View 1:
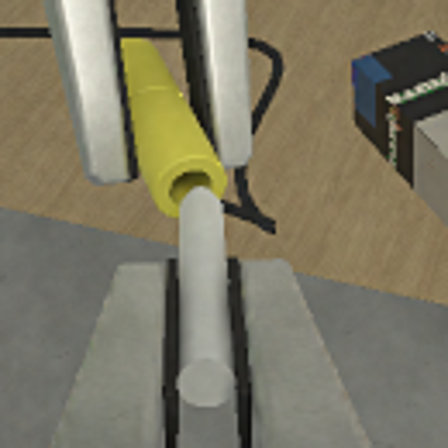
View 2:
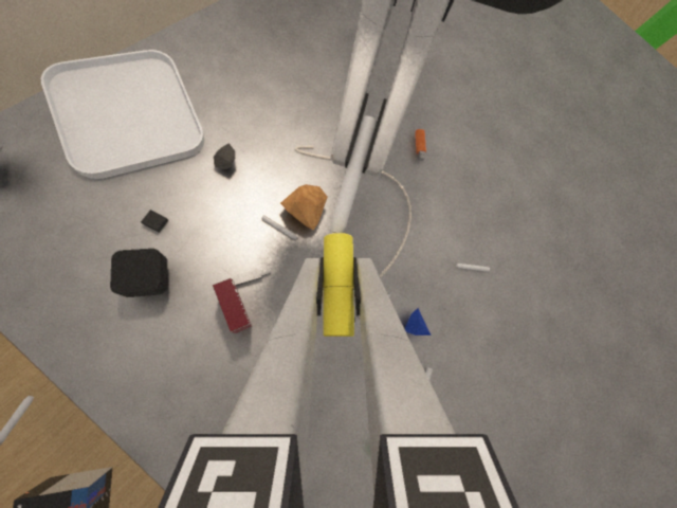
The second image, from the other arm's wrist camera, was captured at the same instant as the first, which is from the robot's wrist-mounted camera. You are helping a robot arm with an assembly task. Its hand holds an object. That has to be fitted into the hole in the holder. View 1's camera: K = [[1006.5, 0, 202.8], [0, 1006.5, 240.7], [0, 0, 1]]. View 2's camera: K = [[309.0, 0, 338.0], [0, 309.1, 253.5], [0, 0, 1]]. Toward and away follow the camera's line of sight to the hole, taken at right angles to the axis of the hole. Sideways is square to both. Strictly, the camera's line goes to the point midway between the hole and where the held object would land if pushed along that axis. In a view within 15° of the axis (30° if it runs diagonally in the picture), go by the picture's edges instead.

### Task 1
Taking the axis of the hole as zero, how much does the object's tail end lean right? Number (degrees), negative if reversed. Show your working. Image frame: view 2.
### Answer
Tip at (335, 232)
50 mm back along its center line: (369, 120)
If it were straight, that would be at (335, 129)
The difference has a component of 32.6 px right
At about 2.25 px/mm, that's 32.6 / 2.25 = 14.5 mm
Its tail end leans asin(14.5 / 50) = 17° that way, so its tip points left
So: 17

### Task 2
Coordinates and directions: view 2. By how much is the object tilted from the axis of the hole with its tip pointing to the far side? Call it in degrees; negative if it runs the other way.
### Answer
13

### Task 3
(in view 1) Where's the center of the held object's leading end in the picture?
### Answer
(200, 199)

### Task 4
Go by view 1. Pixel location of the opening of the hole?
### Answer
(191, 189)

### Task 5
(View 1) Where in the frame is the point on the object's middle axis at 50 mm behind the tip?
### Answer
(206, 382)

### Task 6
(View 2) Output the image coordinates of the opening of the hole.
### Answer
(338, 237)

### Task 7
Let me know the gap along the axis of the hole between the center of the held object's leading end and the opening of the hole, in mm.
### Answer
2.2 mm

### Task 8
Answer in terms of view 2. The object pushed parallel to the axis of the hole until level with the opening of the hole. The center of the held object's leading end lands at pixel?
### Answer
(335, 237)

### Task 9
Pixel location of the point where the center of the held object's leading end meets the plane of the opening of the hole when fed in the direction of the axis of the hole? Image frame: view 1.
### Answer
(196, 191)
